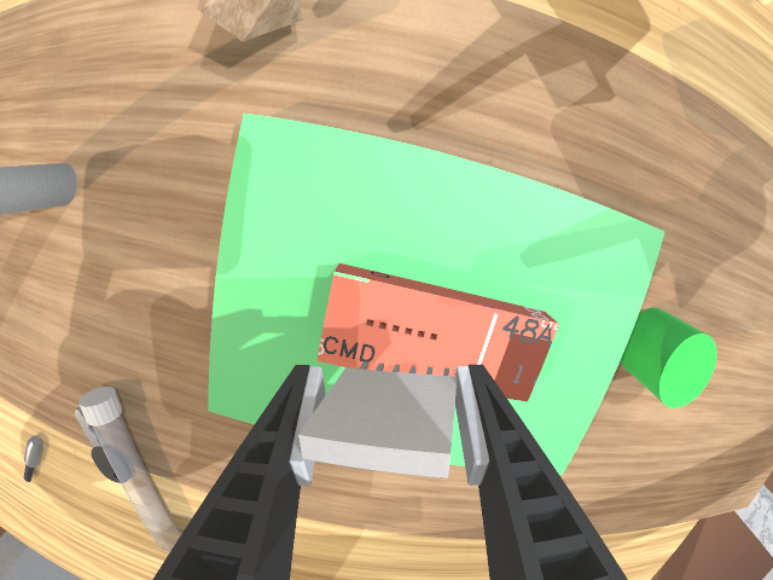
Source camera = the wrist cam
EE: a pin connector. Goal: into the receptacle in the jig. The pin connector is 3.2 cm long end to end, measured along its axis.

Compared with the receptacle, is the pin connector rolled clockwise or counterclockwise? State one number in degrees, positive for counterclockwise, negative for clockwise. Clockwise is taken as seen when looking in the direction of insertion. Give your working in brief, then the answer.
Across its tip, its midline runs from (363, 363) to (449, 370)
Matched to the receptacle, that would run from (364, 354) to (447, 379)
So it's rolled about 14° counterclockwise
Answer: 14
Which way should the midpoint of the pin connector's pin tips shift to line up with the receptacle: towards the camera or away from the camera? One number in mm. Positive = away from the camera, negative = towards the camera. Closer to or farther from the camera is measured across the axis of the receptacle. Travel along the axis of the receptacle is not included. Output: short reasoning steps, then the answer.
Tip at (405, 367), receptacle at (402, 330)
Gap along the axis ≈ 21.8 mm
Pushed straight in, it lands at (402, 329)
Its miss has a component of 0.2 px towards the camera
Scale that way ≈ 3.49 px/mm
Offset = 0.2 / 3.49 = 0.1 mm
Answer: 0.1
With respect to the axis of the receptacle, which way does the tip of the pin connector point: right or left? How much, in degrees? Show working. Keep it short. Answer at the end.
Tip at (405, 367)
30 mm back along its center line: (373, 452)
If it were straight, that would be at (414, 459)
The difference has a component of 39.6 px left
At about 6.93 px/mm, that's 39.6 / 6.93 = 5.7 mm
Its rear end leans asin(5.7 / 30) = 11° that way, so its tip points right
Answer: Right, 11 deg
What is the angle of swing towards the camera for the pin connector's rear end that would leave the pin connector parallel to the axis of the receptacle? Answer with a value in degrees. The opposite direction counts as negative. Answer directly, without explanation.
-3
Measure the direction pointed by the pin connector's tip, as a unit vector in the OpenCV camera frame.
[0.20, -0.23, 0.95]
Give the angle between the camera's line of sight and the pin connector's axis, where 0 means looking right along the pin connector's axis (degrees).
27 deg
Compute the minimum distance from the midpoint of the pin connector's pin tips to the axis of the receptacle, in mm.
0.1 mm
